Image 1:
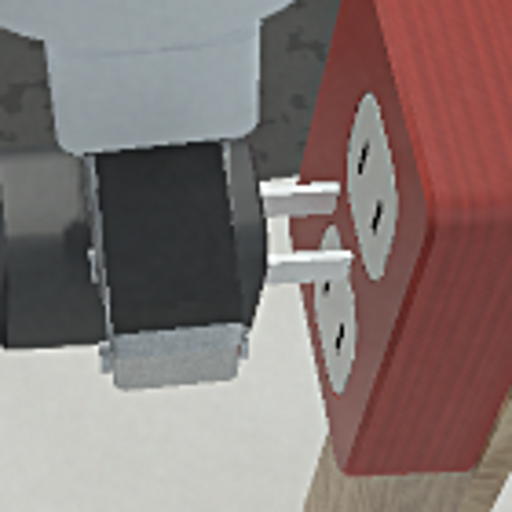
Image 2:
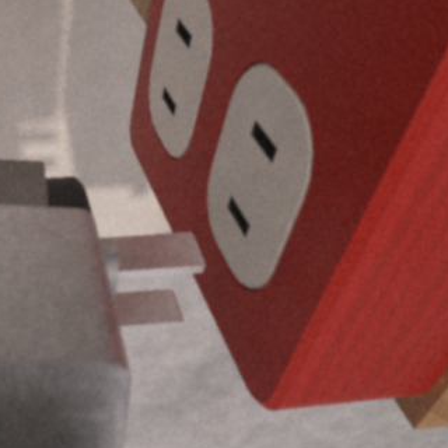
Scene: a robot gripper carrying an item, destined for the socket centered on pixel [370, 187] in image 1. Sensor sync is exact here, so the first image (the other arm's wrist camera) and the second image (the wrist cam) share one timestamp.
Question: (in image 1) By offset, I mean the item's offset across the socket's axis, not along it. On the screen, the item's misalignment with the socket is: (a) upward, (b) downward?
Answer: (b) downward
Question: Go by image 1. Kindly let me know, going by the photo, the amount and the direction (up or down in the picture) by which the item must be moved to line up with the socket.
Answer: Up, 6.8 mm
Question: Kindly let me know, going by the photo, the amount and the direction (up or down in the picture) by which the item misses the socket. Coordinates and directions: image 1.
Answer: Down, 6.8 mm
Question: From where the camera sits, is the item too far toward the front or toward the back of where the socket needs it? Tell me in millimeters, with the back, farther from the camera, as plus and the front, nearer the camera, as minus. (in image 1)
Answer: -12.9 mm
